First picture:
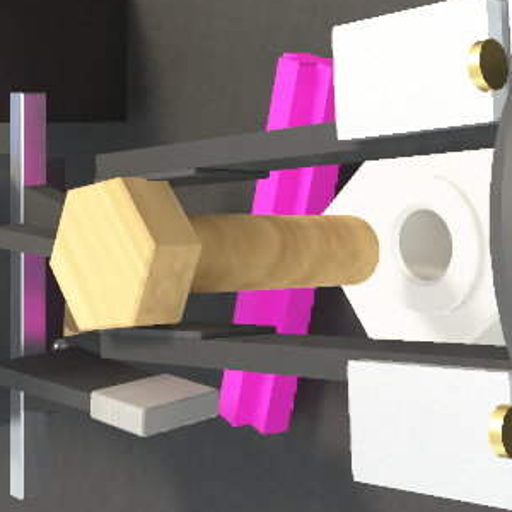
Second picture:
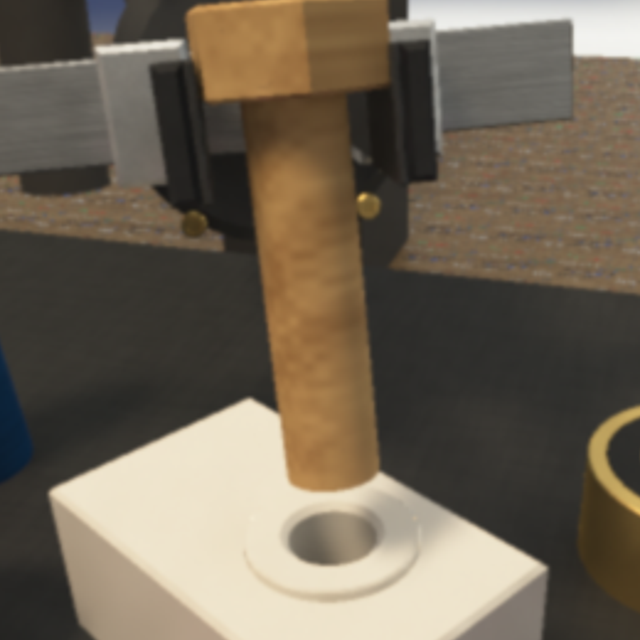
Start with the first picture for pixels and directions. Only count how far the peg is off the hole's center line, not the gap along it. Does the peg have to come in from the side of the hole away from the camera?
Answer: Yes
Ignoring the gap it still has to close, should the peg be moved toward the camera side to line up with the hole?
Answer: Yes
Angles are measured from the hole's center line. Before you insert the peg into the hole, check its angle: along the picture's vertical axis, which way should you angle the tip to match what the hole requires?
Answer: Up
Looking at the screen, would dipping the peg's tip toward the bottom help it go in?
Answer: No
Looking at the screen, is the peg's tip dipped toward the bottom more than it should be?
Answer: Yes
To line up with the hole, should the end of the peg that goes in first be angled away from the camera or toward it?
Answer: toward
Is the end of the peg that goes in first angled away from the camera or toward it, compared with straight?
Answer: away
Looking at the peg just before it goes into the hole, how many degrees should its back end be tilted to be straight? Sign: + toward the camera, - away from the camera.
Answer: -11°
